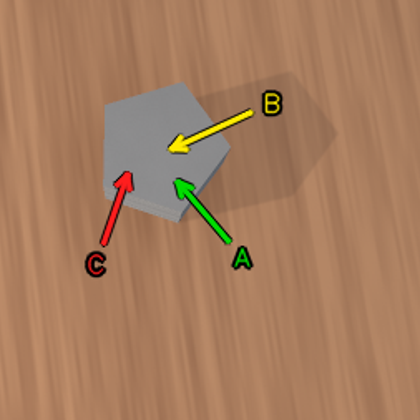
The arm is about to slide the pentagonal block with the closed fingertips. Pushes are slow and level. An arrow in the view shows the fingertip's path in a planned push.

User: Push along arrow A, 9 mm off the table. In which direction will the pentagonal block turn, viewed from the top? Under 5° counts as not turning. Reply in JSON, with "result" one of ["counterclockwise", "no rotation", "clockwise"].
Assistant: {"result": "no rotation"}
